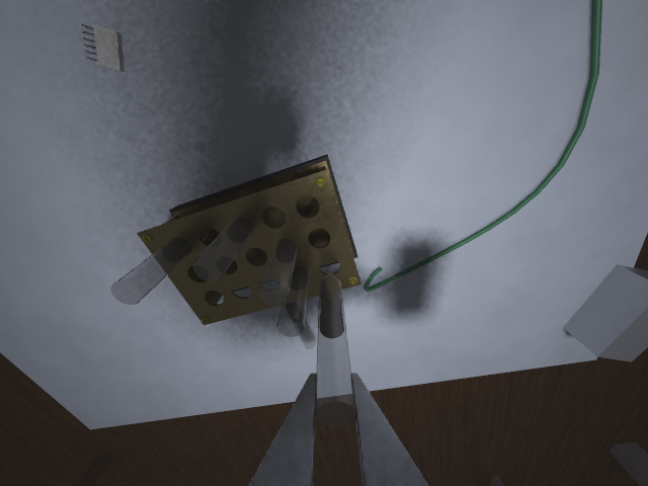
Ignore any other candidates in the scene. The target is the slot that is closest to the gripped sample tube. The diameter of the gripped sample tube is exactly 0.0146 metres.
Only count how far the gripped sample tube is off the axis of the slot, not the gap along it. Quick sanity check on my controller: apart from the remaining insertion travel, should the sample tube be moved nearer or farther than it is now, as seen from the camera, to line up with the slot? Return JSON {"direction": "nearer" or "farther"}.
{"direction": "nearer"}

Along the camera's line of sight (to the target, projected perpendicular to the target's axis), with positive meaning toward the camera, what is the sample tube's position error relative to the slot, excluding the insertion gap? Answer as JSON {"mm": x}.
{"mm": -3.4}

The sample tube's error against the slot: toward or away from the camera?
Away

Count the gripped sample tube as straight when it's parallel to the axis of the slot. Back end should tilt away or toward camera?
away
